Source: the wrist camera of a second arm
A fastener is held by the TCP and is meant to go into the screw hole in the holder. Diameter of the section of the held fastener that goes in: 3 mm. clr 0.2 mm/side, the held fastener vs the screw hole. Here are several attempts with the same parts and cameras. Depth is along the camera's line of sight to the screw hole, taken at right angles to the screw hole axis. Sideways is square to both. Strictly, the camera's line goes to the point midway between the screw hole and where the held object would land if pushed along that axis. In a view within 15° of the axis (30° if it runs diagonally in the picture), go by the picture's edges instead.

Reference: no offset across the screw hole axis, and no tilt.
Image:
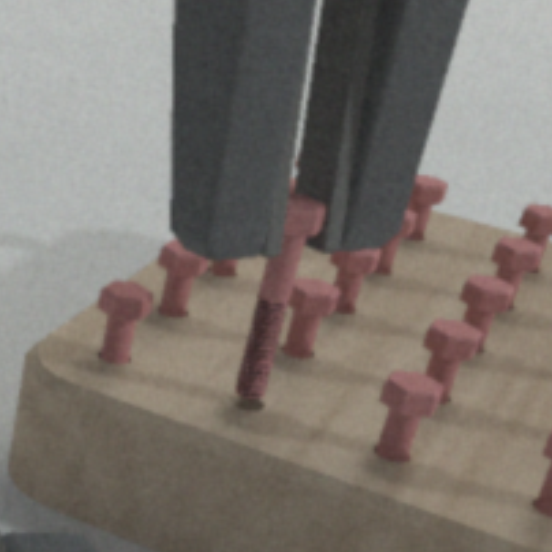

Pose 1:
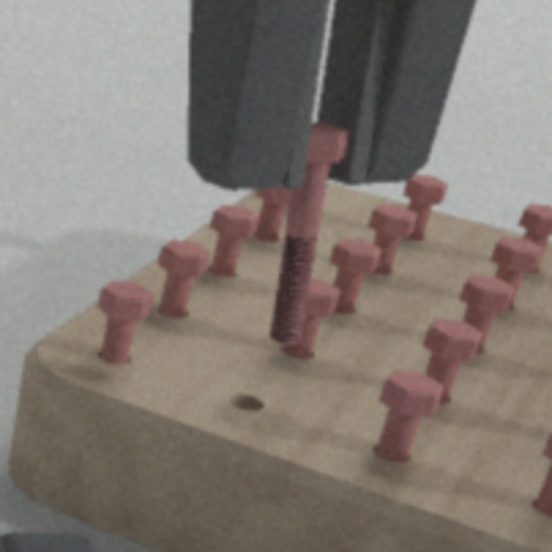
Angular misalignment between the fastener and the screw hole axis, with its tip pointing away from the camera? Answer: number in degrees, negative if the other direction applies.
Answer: -2
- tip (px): (285, 338)
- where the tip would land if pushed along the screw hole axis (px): (264, 417)

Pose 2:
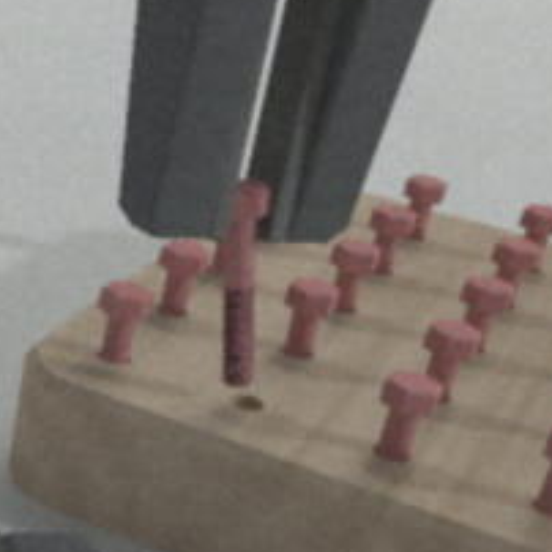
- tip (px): (237, 381)
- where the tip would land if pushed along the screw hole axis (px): (231, 404)

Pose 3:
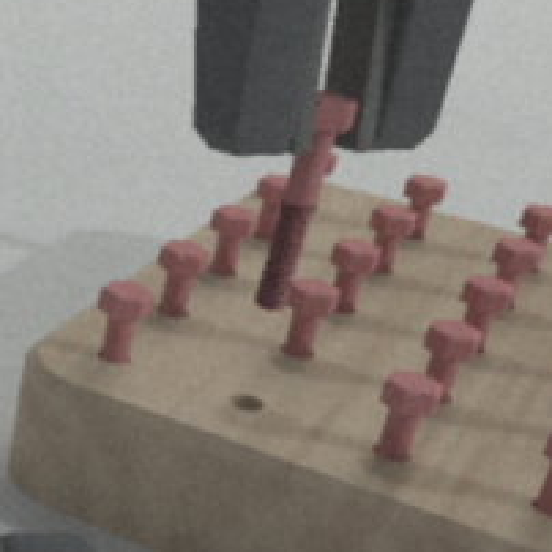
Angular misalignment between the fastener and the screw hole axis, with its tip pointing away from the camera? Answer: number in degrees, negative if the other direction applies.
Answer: -1
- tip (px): (269, 305)
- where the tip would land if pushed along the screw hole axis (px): (243, 407)

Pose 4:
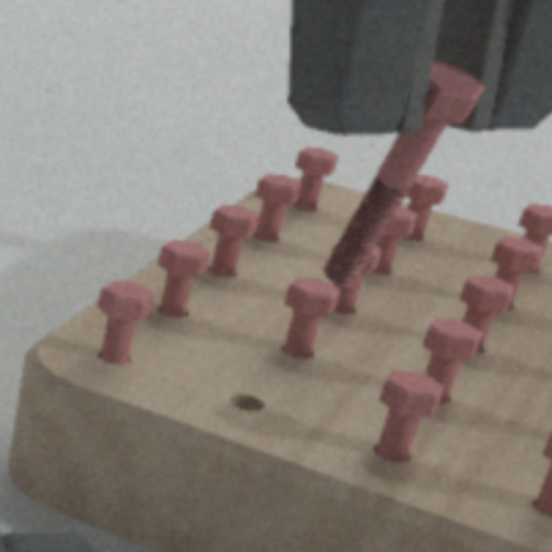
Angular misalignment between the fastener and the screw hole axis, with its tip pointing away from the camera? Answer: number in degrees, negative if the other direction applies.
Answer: 13
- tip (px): (338, 276)
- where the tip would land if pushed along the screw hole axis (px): (289, 451)

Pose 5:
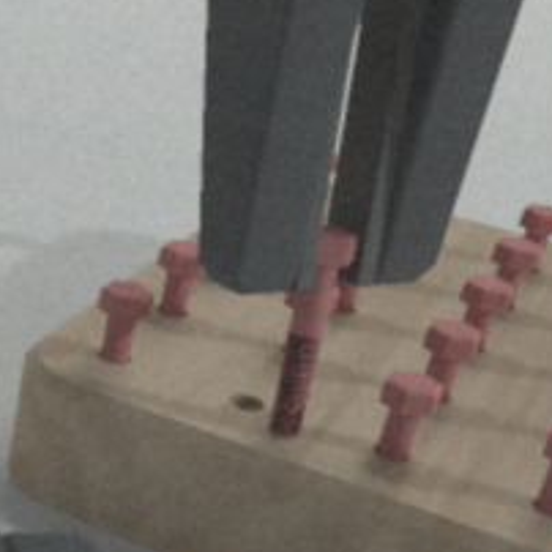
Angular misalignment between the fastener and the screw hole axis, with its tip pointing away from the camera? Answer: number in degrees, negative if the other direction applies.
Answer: -3
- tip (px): (283, 432)
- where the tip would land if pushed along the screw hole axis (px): (283, 434)

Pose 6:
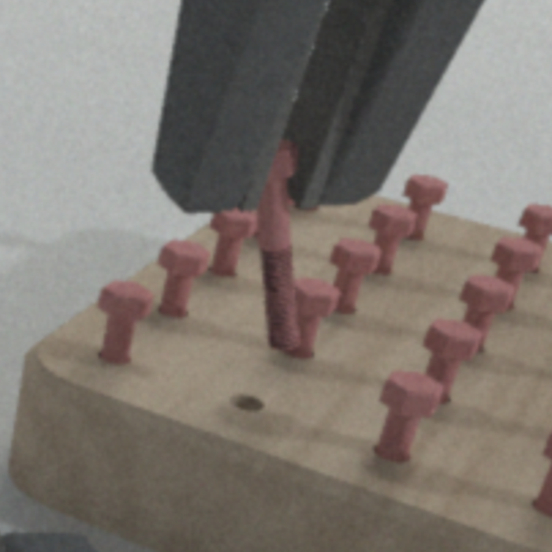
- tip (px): (283, 344)
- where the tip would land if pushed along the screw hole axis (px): (268, 401)

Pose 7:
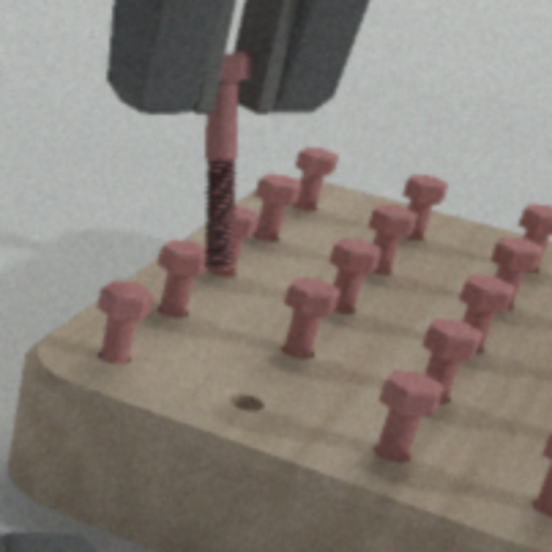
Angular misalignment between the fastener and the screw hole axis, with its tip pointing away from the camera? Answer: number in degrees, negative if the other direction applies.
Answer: -11
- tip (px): (219, 266)
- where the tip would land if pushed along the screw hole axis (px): (193, 379)
